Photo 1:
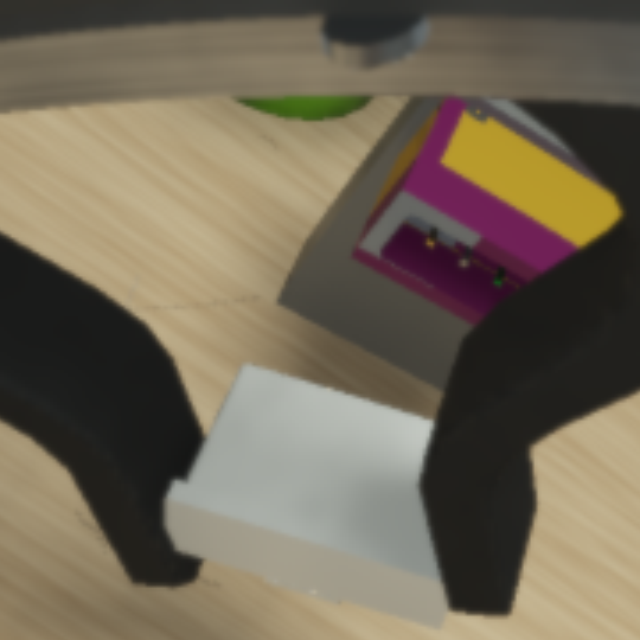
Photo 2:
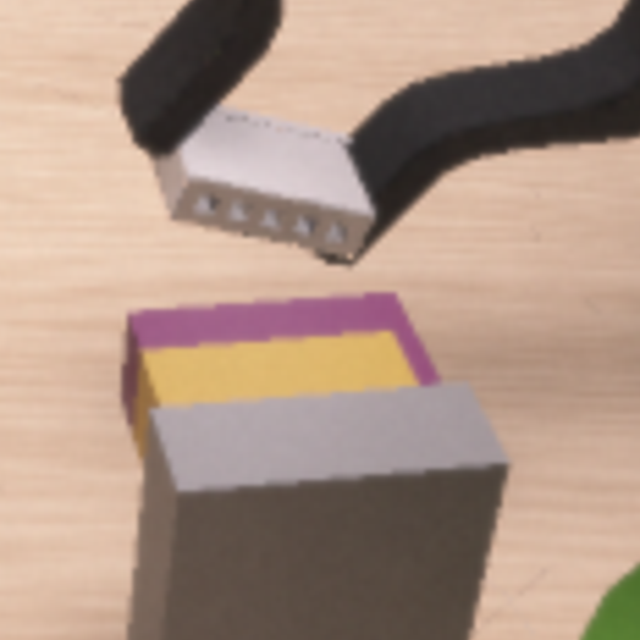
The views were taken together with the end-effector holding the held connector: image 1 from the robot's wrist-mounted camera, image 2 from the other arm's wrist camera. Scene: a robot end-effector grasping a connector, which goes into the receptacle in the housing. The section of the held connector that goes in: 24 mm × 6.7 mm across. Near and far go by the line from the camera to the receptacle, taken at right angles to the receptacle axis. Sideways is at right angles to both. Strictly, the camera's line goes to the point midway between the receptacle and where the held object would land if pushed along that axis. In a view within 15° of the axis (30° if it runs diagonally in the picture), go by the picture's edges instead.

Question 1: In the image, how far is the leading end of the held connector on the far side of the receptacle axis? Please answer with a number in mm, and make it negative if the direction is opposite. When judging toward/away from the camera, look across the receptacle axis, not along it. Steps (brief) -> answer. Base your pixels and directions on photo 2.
Photo 2: leading end at (273, 218), receptacle at (256, 344)
Photo 1: leading end at (361, 421), receptacle at (494, 292)
Let g be the gap along the axis, d the offset away from photo 2's camera, and s the offset to the right in photo 2
s ≈ 7.3 mm
In photo 2 it looks 12.6 mm out along the axis: 0.67 g - 0.74 d + 0.02 s = 12.6
In photo 1 it looks 14.6 mm out along the axis: 0.71 g + 0.52 d - 0.48 s = 14.6
Solving: g = 22.7 mm, d = 3.8 mm
Final answer: 3.8
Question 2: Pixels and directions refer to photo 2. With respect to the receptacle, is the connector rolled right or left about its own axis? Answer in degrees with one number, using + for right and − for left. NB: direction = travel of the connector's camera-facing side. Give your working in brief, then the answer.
Across its leading end, its midline runs from (178, 198) to (366, 238)
Matched to the receptacle, that would run from (171, 223) to (375, 213)
So it's rolled about 17° right
Final answer: 17
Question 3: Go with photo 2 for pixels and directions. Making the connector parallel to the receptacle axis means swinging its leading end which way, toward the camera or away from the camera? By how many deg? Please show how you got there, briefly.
Leading end at (273, 218)
10 mm back along its center line: (254, 168)
If it were straight, that would be at (251, 170)
The difference has a component of 0.5 px toward the camera
At about 6.66 px/mm, that's 0.5 / 6.66 = 0.1 mm
Its rear end leans asin(0.1 / 10) = 1° that way, so its leading end points away from the camera
Final answer: toward, 1°
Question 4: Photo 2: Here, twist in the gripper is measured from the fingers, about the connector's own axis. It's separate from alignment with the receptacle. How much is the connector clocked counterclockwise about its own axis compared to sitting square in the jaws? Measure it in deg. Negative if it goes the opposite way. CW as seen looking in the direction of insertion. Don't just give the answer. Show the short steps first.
Across its leading end, its midline runs from (178, 198) to (366, 238)
Square in the fingers, that would run from (198, 171) to (346, 264)
So it's rolled about 20° clockwise
Final answer: -20
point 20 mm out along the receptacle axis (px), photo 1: (446, 436)
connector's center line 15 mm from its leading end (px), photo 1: (311, 550)
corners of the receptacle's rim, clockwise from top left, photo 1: (410, 212), (611, 331), (571, 366), (376, 255)
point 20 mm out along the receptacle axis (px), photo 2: (210, 234)
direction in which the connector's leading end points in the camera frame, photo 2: [0.13, 0.59, -0.80]
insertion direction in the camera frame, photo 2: [0.16, 0.57, -0.81]
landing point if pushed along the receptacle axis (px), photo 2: (330, 342)
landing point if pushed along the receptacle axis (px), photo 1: (425, 256)
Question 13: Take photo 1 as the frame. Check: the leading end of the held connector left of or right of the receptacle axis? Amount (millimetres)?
left, 8.0 mm
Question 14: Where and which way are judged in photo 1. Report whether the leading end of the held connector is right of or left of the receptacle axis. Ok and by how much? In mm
left, 8.0 mm
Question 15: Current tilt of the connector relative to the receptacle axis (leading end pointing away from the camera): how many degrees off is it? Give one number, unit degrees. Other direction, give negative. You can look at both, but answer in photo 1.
2
